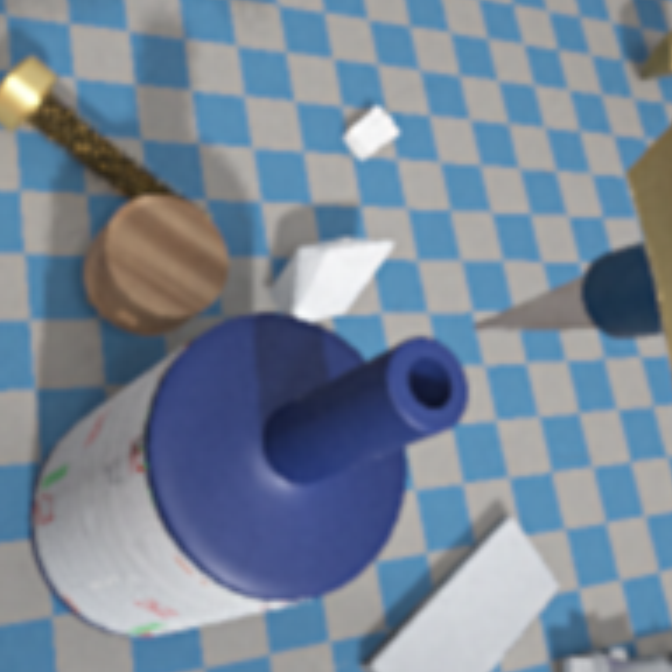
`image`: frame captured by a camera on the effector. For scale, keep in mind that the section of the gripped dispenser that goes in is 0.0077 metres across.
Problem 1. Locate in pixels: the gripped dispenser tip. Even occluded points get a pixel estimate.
(478, 327)

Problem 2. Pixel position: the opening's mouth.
(430, 383)

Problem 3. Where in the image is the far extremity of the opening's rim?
(449, 373)

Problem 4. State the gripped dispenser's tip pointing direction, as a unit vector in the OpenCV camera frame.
[-0.32, 0.19, 0.93]

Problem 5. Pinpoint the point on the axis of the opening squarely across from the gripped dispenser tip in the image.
(451, 373)

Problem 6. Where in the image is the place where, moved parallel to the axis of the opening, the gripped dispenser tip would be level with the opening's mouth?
(456, 338)

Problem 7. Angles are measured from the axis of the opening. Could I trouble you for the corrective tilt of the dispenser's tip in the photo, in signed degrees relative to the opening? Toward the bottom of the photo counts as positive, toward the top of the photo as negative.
+6°

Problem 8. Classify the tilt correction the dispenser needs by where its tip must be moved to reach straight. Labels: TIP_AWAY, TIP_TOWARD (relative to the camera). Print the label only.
TIP_TOWARD

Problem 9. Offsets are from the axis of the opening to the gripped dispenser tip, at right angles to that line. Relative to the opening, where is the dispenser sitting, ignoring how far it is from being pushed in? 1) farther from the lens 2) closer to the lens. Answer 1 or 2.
1
